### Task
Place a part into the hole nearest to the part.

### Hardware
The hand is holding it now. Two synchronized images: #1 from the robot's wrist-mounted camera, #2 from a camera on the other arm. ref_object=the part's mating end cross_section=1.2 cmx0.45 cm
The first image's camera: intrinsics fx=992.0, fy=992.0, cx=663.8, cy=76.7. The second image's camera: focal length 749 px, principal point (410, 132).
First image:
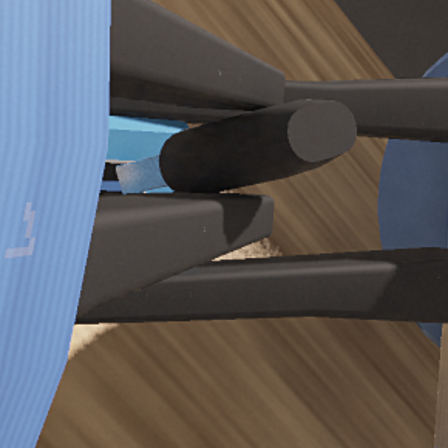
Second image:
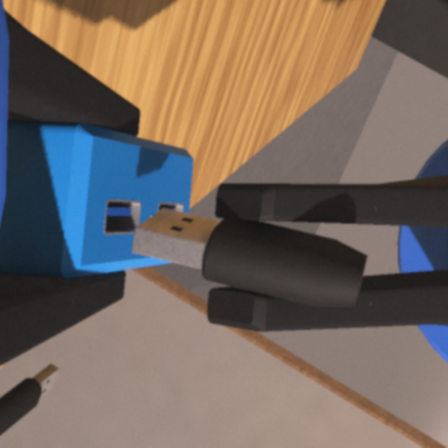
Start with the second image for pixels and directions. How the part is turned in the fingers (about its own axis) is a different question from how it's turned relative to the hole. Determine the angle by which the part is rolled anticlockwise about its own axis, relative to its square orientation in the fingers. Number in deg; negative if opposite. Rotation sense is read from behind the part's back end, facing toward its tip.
+16
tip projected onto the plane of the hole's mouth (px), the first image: (130, 169)
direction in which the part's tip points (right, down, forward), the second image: [-0.97, -0.23, 0.01]
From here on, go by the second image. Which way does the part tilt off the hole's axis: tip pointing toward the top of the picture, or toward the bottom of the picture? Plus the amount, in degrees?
up, 10 degrees
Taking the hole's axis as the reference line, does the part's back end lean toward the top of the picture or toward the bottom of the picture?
down
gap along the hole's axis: 6.1 mm
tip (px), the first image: (156, 171)
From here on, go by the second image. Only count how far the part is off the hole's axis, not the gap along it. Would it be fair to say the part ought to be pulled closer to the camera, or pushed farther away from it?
pushed
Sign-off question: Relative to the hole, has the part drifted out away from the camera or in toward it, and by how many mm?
In toward the camera, 3.7 mm
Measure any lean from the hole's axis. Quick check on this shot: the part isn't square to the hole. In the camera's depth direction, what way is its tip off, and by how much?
Toward the camera, 5°
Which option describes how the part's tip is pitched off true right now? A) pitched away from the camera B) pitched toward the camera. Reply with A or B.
B
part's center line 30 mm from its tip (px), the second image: (319, 270)
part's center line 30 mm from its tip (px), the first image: (287, 139)
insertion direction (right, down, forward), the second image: [-1.00, -0.04, 0.08]
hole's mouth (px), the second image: (123, 217)
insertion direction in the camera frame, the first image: [-0.89, 0.00, 0.45]
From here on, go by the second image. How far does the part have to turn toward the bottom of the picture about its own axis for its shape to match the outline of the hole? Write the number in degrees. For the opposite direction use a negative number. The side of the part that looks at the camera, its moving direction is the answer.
-16
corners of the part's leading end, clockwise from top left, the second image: (134, 226), (162, 207), (158, 230), (130, 252)
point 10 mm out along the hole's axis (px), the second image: (178, 220)
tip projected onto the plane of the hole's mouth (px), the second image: (112, 227)
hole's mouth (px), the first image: (105, 180)
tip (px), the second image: (147, 228)
